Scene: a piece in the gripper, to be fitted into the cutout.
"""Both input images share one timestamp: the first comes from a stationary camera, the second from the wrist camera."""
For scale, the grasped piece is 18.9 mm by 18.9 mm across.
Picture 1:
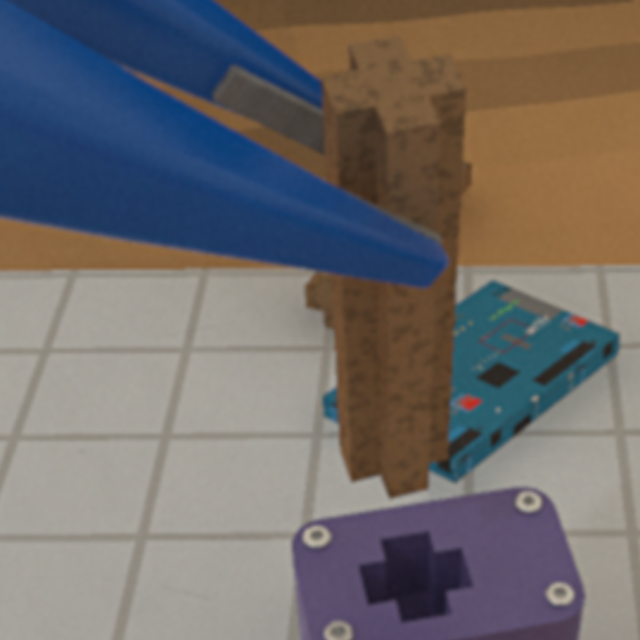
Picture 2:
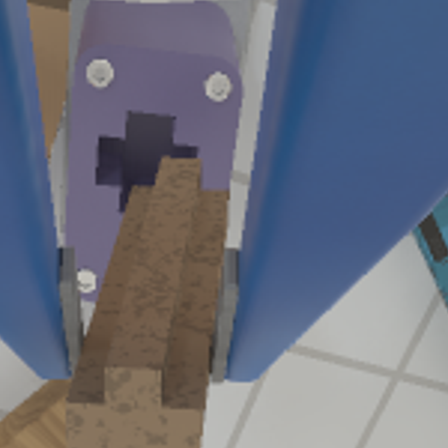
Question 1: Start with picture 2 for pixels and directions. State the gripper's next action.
Tilt the piece's rear end 5 deg right, pivoting on its tip. Twist it 5 deg clockwise, as seen from its rear end. Shift the piece 7 mm left and 2 mm farther from the camera. Then slide it straight in.
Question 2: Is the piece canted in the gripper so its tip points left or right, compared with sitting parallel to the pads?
Right
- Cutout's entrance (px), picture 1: [415, 576]
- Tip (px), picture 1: [393, 454]
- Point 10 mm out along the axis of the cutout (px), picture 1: [415, 545]
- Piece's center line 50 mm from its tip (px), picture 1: [393, 269]
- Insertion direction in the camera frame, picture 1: [-0.03, 0.62, 0.78]
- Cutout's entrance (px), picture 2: [146, 165]
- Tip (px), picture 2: [180, 207]
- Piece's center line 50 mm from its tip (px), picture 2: [157, 316]
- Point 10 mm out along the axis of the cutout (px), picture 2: [146, 182]
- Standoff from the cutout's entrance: 30 mm
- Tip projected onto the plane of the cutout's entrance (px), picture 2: [178, 155]
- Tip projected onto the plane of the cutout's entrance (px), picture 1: [395, 552]
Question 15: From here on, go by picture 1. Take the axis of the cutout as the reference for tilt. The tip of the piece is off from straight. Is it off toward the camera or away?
away
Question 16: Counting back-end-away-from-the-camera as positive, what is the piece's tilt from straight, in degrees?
-5 degrees
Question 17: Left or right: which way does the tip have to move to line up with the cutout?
Right
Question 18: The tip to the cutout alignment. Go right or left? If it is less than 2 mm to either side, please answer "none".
Right
